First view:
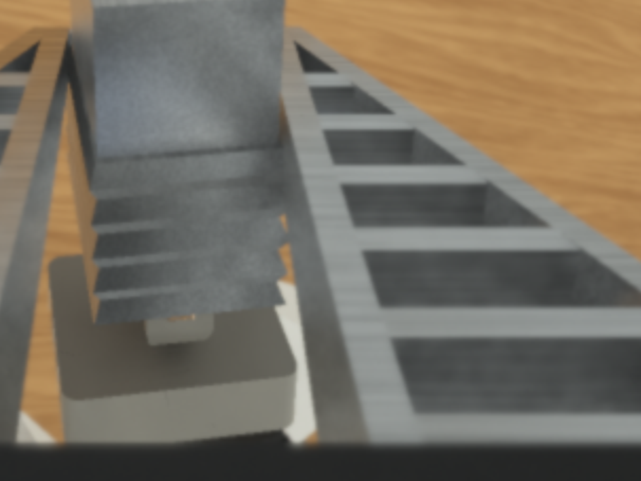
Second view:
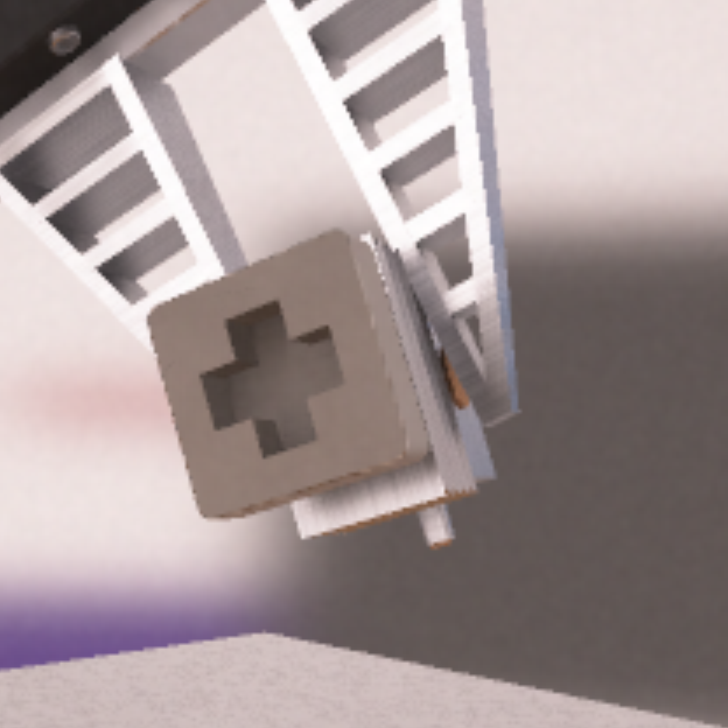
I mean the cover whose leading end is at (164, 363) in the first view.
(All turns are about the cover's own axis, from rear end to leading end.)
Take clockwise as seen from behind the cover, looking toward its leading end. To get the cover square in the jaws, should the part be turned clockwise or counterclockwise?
clockwise
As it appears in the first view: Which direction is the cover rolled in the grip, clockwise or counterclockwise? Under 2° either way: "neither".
counterclockwise
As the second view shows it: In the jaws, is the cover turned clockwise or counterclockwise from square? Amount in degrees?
clockwise, 9°
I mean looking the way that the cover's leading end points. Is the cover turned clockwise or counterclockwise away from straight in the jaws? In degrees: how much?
counterclockwise, 9°
